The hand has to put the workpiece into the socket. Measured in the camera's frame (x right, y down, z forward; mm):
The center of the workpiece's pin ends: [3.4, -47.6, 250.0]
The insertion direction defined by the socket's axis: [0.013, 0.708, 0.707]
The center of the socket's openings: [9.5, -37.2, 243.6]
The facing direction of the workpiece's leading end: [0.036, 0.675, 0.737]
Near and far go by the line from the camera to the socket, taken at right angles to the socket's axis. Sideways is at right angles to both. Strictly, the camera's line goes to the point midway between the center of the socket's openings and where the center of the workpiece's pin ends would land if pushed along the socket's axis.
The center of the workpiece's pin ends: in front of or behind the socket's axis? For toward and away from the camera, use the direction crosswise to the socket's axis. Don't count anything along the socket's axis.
Behind
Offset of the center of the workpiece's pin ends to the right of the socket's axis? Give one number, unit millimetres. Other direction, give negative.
-6
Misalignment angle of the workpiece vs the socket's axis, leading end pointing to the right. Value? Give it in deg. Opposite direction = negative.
1
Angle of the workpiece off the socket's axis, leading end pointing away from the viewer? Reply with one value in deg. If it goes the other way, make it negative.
3
